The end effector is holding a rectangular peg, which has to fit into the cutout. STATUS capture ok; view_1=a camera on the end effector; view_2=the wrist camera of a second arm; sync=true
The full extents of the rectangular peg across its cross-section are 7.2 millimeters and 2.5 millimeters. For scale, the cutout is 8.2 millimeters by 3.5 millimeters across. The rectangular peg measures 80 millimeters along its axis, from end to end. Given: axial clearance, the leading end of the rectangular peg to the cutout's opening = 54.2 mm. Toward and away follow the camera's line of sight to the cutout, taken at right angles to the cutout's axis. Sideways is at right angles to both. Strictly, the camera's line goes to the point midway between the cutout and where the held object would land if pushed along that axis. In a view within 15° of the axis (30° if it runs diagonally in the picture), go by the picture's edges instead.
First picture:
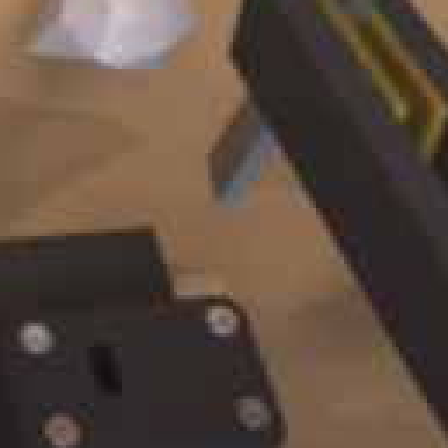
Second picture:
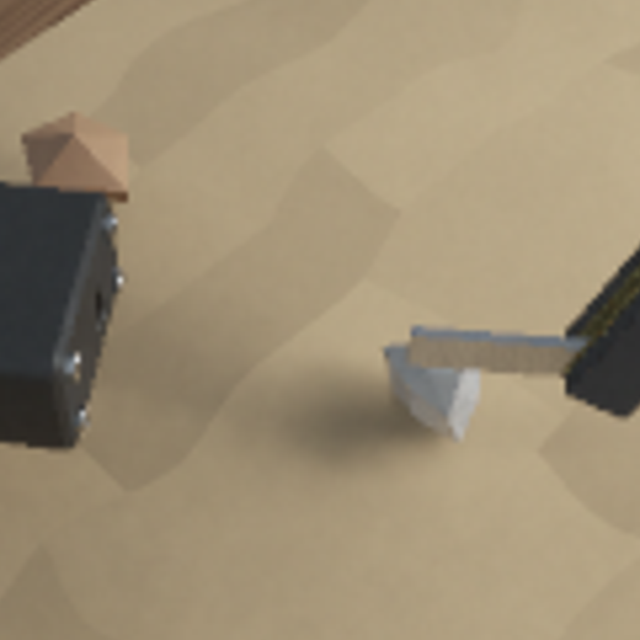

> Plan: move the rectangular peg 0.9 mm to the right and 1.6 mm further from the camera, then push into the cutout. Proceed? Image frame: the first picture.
Not yet. That move goes the wrong way. Roll the rectangular peg 9° anticlockwise, as seen from its rear end. Move the rectangular peg 0.9 mm to the right and 1.6 mm nearer to the camera. Then guide it straight in.
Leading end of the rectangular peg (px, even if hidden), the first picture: [220, 182]
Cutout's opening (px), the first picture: [104, 367]
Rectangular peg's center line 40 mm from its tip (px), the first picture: [335, 5]
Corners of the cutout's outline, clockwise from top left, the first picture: [85, 344], [107, 342], [123, 391], [100, 393]
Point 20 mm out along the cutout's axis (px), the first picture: [142, 310]
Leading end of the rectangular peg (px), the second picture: [408, 345]
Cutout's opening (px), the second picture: [100, 305]
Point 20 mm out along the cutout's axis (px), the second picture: [212, 318]
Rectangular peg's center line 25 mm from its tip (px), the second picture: [553, 356]
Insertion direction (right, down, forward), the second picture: [-0.99, -0.08, 0.13]
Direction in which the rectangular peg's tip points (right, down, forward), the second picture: [-0.99, -0.08, 0.13]
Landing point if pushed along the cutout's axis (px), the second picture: [100, 314]
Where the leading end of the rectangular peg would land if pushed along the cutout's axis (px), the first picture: [104, 356]

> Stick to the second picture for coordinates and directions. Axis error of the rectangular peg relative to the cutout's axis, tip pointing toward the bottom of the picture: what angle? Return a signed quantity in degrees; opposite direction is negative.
0
